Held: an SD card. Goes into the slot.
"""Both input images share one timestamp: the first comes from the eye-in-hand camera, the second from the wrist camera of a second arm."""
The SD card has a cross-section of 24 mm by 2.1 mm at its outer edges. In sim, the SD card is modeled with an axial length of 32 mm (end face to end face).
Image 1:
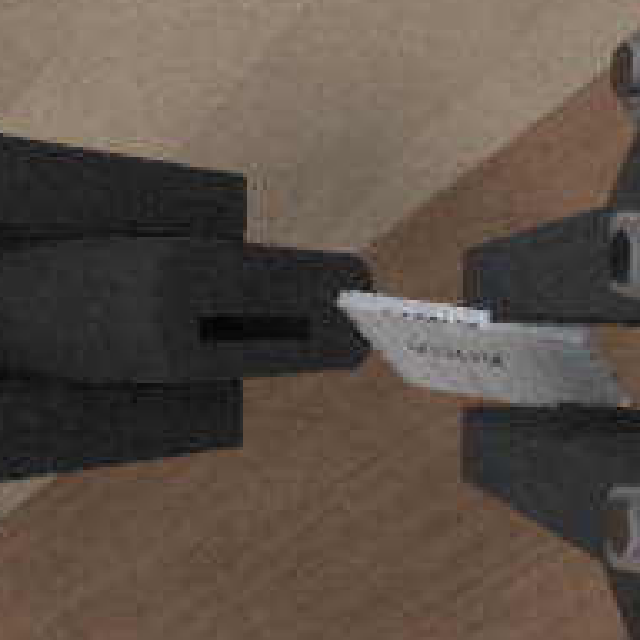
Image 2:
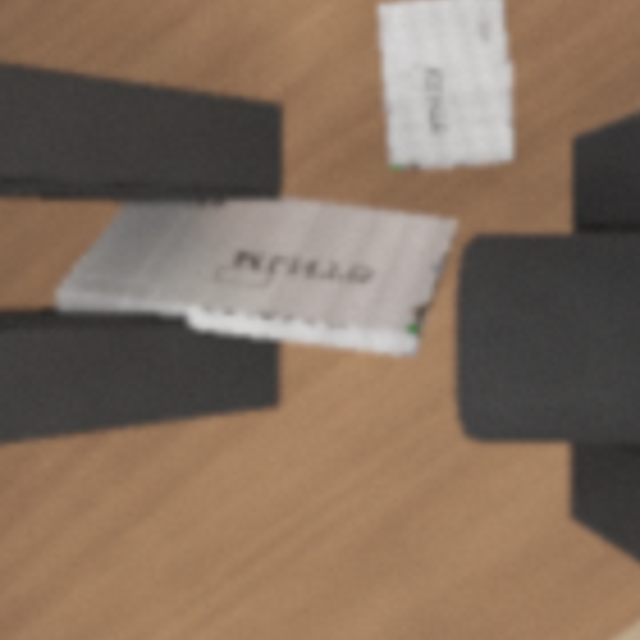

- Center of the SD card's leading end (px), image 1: (376, 339)
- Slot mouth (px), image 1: (260, 328)
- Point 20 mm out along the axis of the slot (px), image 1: (414, 330)
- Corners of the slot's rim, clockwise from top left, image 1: (200, 315), (312, 315), (311, 339), (200, 343)
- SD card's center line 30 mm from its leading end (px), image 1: (594, 375)
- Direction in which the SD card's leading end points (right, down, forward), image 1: [-0.91, -0.13, 0.39]
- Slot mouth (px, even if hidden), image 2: (494, 305)
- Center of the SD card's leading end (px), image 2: (437, 283)
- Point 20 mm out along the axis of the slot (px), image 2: (263, 303)
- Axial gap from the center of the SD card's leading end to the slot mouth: 7.7 mm
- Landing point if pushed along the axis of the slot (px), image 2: (518, 284)
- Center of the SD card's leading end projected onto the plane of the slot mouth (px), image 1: (323, 338)

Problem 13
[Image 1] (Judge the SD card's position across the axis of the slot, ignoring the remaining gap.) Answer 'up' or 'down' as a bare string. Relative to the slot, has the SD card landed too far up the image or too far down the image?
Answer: down

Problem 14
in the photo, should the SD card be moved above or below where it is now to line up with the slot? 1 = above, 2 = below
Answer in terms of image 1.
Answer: 1

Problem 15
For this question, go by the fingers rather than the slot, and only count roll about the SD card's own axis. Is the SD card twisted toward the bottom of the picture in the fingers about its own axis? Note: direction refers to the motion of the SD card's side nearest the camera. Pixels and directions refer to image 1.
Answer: No

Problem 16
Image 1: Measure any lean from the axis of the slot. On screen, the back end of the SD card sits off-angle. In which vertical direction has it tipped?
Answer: Down

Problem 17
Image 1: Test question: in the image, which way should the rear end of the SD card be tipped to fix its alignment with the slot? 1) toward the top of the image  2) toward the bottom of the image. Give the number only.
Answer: 1

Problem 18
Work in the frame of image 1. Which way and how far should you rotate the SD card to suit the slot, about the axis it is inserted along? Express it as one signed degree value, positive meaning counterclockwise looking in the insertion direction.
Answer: +26°

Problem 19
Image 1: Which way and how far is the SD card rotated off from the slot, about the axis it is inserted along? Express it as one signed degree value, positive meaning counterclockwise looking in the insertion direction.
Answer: -26°

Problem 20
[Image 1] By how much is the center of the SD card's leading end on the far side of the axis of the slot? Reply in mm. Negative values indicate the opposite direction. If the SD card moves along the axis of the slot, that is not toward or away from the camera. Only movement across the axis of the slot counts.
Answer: +15.6

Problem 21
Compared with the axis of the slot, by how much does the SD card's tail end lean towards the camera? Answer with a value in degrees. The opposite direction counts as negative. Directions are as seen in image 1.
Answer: +4

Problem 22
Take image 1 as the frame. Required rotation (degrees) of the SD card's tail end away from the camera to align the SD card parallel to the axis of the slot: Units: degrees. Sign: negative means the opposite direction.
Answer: +4

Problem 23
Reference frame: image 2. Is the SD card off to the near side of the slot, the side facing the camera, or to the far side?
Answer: far

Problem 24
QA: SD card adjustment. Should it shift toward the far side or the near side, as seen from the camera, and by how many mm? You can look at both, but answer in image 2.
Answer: Near side, 15.6 mm

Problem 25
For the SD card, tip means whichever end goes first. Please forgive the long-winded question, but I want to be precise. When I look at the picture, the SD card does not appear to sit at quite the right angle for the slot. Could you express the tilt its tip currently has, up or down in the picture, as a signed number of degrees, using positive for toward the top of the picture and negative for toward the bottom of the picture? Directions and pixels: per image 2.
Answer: -7°
